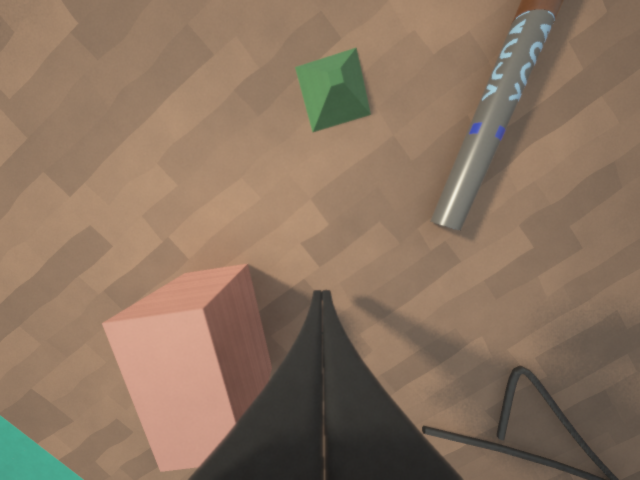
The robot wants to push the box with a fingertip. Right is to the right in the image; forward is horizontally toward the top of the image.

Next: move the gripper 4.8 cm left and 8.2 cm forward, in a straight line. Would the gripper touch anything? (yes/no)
no

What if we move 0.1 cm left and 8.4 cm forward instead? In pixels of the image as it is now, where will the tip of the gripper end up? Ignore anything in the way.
[319, 124]
